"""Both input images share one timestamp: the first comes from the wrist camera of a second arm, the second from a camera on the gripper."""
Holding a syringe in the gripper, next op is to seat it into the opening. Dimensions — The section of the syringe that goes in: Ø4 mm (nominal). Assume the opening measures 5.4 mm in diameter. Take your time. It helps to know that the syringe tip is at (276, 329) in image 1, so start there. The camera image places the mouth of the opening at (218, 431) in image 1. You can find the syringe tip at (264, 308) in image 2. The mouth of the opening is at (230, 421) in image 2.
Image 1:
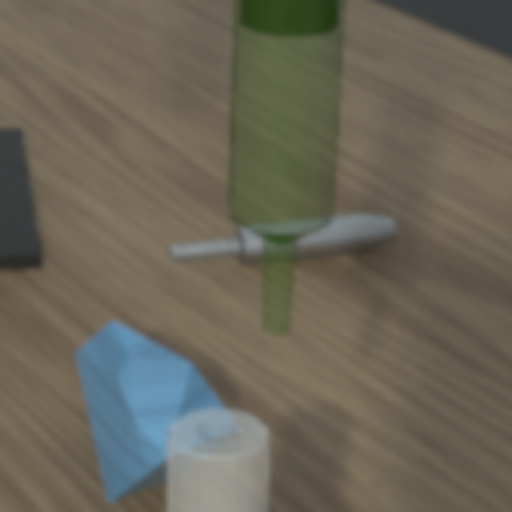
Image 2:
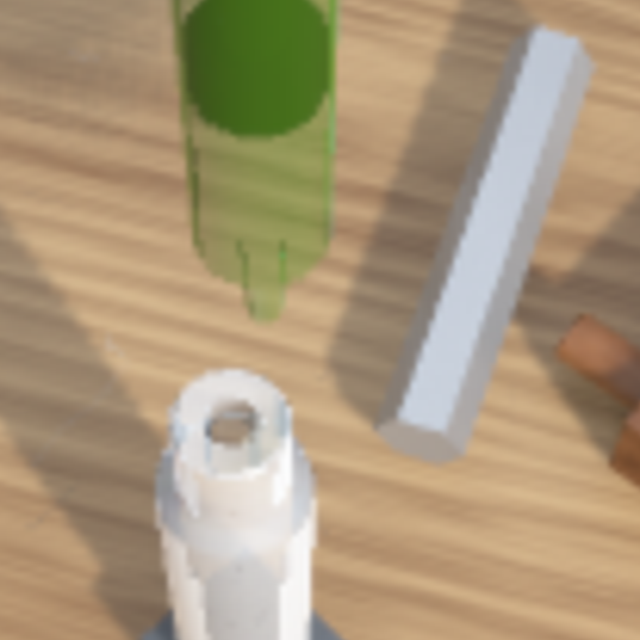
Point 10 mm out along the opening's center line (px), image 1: (219, 356)
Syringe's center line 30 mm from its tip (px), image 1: (286, 87)
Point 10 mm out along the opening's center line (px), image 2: (228, 379)
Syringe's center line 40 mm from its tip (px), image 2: (256, 61)
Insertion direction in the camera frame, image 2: [-0.01, 0.41, 0.91]
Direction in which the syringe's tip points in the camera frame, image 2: [0.00, 0.44, 0.90]
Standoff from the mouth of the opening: 12.4 mm
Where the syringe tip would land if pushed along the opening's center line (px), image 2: (265, 363)
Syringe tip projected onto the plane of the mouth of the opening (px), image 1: (274, 421)
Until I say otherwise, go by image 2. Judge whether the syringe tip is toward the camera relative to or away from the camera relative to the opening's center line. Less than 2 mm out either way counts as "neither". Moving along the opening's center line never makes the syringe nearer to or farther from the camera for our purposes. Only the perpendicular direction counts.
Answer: Away
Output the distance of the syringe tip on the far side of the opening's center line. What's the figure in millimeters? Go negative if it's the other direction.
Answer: 6.2
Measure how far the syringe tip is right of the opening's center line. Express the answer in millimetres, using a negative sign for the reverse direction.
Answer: 3.6
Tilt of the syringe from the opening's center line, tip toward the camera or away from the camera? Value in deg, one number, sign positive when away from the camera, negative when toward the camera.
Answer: -2
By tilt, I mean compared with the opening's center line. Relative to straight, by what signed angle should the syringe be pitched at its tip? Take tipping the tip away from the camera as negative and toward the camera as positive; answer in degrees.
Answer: -2°
